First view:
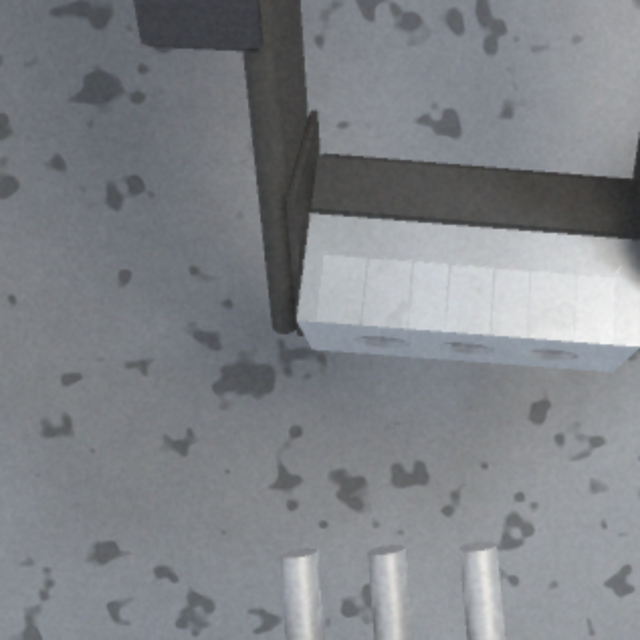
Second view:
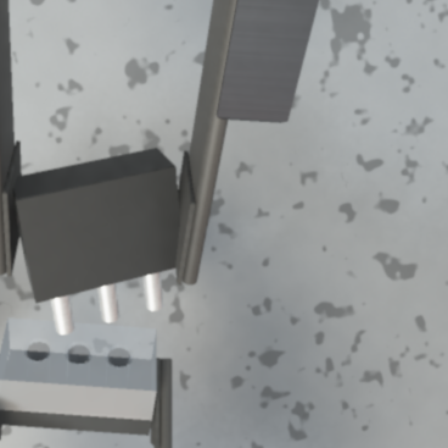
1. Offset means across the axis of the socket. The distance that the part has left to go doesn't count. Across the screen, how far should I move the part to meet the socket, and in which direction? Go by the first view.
8 mm to the right
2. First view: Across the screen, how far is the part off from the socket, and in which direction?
8 mm to the left
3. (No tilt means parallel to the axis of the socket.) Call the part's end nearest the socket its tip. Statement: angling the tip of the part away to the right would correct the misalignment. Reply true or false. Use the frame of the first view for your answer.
true
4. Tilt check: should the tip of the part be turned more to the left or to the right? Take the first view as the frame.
right
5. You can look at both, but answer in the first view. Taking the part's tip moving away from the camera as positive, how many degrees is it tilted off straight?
-13°
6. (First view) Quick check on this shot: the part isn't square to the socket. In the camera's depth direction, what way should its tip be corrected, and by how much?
Away from the camera, 13°
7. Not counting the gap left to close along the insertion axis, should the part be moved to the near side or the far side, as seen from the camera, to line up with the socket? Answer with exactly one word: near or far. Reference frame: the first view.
far
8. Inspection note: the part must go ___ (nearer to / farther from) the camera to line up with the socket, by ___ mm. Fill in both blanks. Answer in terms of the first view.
Farther from, 9 mm
